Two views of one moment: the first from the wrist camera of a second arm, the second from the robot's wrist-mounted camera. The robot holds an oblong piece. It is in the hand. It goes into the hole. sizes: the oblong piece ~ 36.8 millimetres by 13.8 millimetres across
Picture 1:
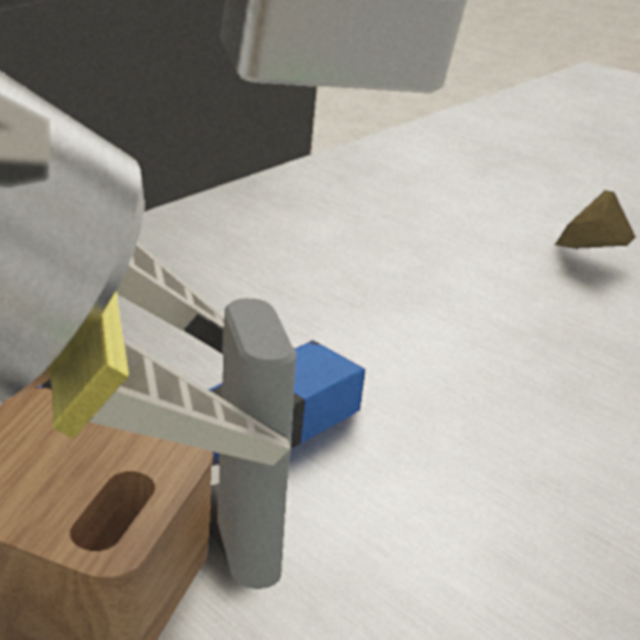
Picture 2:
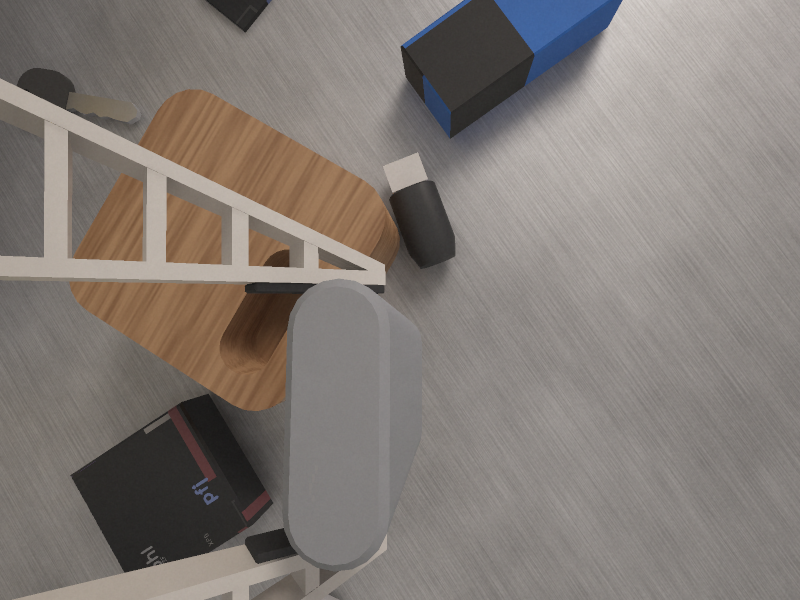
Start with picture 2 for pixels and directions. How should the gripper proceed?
Swing the oblong piece's back end 4° down in the image, pivoting on its tip. Turn it 31° clockwise, as seen from its back end. Shift the oblong piece 36.9 mm left and 19.8 mm up in the image. Then slide it straight in.
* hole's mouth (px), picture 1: (113, 509)
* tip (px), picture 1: (248, 547)
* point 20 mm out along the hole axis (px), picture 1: (113, 456)
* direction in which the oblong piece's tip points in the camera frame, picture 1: [0.03, 0.91, 0.41]
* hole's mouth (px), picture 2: (266, 312)
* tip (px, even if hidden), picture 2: (396, 385)
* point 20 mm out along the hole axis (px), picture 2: (235, 310)
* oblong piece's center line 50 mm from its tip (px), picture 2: (363, 404)
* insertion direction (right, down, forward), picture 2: [0.10, 0.04, 0.99]
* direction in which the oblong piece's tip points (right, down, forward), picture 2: [0.10, 0.11, 0.99]
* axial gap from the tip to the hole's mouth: 1.3 mm
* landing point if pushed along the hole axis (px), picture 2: (397, 384)
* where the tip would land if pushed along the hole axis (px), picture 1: (247, 551)
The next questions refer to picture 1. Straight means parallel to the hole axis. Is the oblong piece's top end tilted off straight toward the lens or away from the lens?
Away from the lens, 4 degrees.
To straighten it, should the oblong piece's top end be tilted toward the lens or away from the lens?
Toward the lens, 4 degrees.
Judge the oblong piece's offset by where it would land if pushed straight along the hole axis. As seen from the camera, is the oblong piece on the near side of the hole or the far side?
near
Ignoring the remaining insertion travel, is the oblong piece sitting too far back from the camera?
No.
